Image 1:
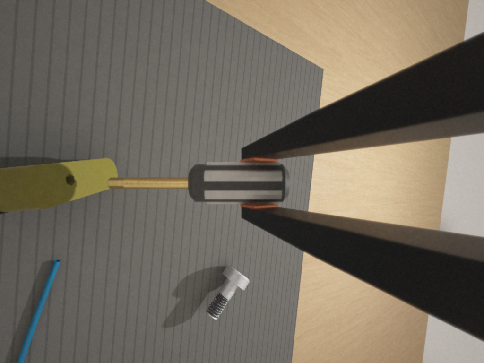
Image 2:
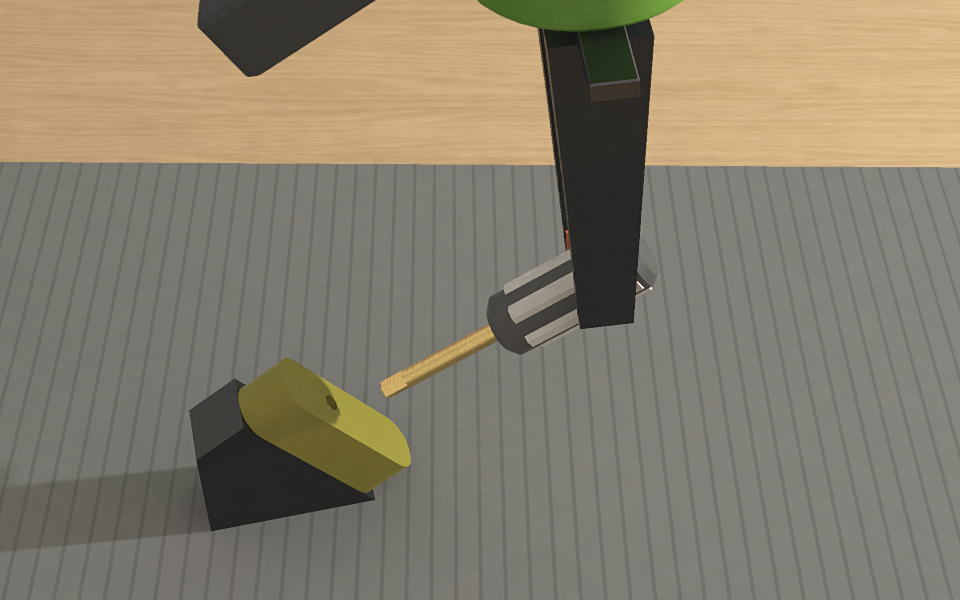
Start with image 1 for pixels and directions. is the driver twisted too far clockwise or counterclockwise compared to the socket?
clockwise
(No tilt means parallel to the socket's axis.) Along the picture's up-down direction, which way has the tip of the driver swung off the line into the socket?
Upward
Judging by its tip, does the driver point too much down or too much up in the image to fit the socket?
up
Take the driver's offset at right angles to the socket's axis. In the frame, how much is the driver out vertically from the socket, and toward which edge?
3.9 mm, toward the bottom edge
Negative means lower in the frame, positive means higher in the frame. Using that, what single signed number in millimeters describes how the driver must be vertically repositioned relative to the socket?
+3.9 mm
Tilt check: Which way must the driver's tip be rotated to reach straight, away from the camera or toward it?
The tip must be rotated 3° away from the camera.
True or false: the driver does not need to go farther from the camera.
True
